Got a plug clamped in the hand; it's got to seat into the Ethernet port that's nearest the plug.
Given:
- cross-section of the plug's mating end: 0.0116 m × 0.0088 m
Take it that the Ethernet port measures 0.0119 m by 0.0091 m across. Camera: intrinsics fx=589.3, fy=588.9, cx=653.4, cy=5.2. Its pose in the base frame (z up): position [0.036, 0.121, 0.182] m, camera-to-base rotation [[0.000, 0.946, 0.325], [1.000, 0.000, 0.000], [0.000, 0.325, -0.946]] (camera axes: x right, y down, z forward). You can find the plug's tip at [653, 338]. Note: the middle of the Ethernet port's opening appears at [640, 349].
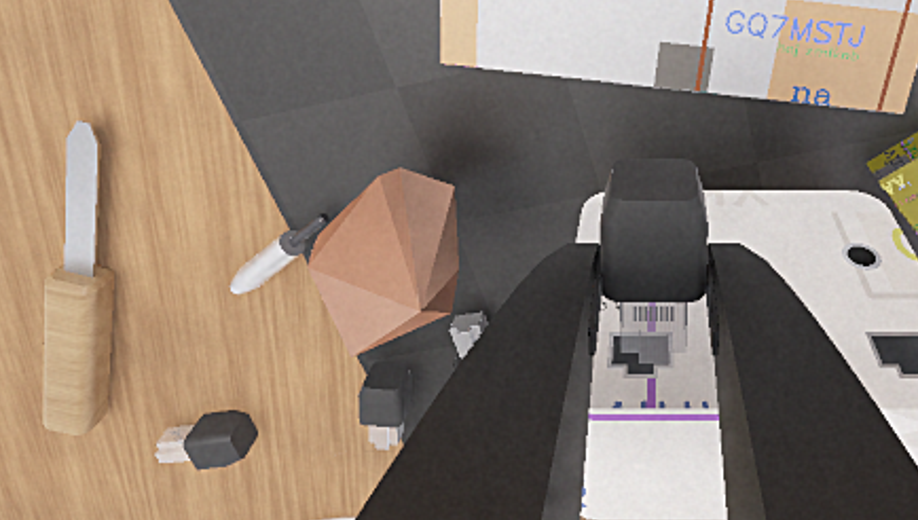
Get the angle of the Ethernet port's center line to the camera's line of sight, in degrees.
41°
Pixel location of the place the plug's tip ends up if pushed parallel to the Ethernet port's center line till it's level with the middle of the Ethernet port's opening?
[653, 403]
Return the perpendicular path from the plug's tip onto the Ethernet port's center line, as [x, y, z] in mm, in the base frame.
[0.0, -2.7, -11.7]
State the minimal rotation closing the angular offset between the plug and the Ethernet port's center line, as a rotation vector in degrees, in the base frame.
[0, 0, 0]
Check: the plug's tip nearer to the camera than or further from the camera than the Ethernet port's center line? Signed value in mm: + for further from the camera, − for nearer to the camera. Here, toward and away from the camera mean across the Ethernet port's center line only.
-11.7
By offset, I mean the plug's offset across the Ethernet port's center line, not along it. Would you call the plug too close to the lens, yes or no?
Yes
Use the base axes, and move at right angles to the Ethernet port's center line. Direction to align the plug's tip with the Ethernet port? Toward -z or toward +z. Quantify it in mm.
-z, 11.7 mm
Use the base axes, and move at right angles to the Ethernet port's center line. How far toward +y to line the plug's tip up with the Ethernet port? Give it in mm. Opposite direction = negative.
-2.7
